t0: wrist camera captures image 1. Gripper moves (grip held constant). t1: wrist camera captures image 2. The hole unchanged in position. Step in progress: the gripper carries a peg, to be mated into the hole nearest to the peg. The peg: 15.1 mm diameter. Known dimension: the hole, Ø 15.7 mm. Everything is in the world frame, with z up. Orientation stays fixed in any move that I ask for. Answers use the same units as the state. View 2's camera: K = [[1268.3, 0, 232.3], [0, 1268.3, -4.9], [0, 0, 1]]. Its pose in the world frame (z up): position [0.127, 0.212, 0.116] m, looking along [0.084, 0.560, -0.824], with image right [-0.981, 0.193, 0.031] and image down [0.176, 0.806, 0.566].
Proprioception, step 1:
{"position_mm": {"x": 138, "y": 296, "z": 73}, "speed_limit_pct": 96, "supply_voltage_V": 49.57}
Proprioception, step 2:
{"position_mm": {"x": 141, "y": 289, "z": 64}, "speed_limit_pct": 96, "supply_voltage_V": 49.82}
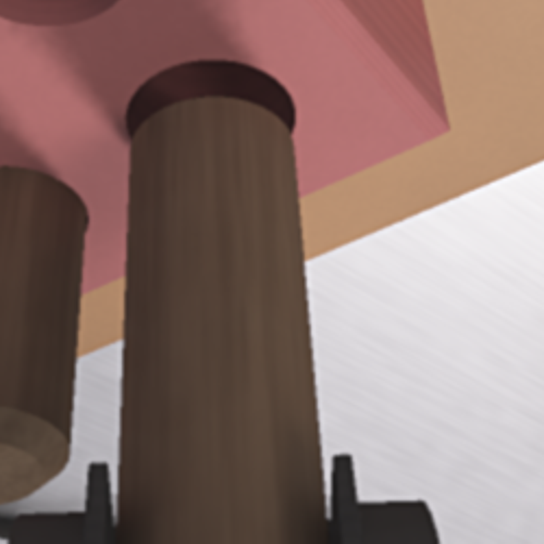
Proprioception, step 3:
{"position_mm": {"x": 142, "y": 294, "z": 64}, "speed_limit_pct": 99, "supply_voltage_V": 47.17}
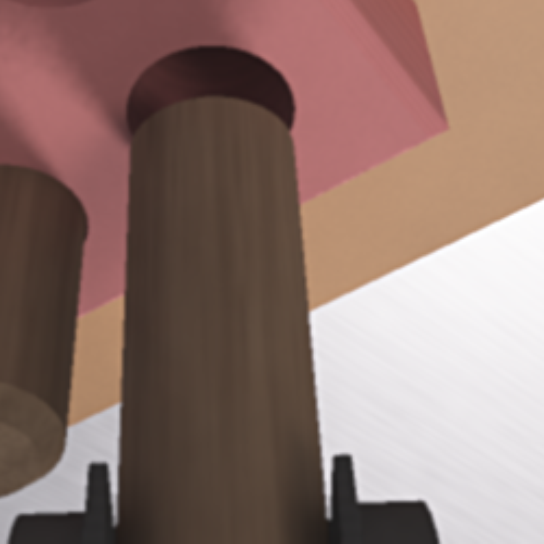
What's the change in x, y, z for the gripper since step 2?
{"x": 1, "y": 5, "z": 0}
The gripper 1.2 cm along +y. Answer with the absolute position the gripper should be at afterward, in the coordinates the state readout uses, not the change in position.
{"x": 142, "y": 306, "z": 64}
